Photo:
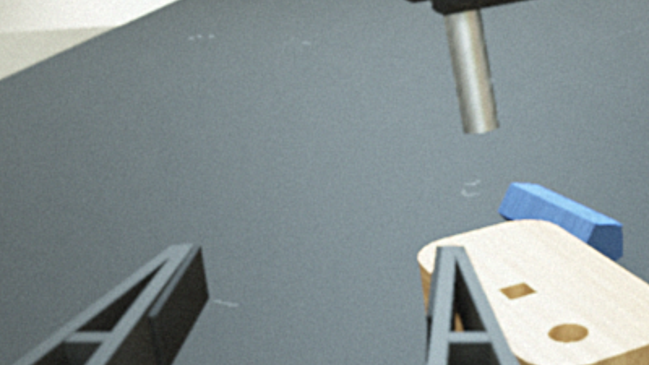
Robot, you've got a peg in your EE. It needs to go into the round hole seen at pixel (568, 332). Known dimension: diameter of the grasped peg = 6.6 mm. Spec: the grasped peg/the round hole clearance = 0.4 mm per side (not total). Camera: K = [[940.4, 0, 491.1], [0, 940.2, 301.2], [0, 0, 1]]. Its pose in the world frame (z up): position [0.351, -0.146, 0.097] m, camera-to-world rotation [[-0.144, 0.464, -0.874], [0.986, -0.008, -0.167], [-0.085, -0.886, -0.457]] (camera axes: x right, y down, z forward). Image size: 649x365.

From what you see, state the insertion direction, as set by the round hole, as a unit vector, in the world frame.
[0.00, 0.00, -1.00]

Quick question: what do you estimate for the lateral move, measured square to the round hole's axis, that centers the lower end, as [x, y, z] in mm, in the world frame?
[19.9, 15.7, 0.0]

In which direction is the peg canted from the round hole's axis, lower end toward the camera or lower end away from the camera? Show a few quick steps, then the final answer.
If it were straight, the peg would be seen about 73° from end-on
It's seen about 82° from end-on
Its back end leans 82 - 73 = 9° away from the camera, so its lower end points toward the camera
So: Toward

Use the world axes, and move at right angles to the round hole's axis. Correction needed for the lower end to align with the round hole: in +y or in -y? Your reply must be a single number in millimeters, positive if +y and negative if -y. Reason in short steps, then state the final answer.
Move right ≈ 12.7 mm, along [-0.14, 0.99, 0.00]
Move away from the camera ≈ -21.9 mm, along [-0.99, -0.14, 0.00]
y: 12.7 × 0.99 + -21.9 × -0.14 = 15.6 mm
So: 15.6

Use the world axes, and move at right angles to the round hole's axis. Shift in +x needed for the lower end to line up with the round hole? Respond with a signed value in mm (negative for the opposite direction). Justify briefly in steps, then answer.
Move right ≈ 12.7 mm, along [-0.14, 0.99, 0.00]
Move away from the camera ≈ -21.9 mm, along [-0.99, -0.14, 0.00]
x: 12.7 × -0.14 + -21.9 × -0.99 = 19.9 mm
So: 19.9

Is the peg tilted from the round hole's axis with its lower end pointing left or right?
Right

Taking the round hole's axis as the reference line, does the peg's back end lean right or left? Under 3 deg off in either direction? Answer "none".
Left

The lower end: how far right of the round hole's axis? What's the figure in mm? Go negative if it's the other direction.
-12.7

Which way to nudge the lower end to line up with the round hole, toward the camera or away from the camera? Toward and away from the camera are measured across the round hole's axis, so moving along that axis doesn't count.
Toward

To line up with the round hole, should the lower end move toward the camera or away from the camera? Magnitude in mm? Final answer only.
Toward, 21.9 mm

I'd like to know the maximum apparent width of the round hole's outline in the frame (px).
43 px

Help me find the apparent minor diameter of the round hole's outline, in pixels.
21 px

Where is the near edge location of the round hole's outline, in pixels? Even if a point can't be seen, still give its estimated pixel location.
(569, 343)

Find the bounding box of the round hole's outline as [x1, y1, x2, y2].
[547, 322, 589, 343]

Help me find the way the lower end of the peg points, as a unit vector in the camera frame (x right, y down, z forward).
[0.16, 0.93, 0.32]

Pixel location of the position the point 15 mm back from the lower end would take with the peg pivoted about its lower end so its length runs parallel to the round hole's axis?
(473, 45)

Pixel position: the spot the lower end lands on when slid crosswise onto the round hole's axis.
(559, 164)

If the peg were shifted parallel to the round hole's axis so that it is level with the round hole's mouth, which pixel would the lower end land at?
(495, 282)
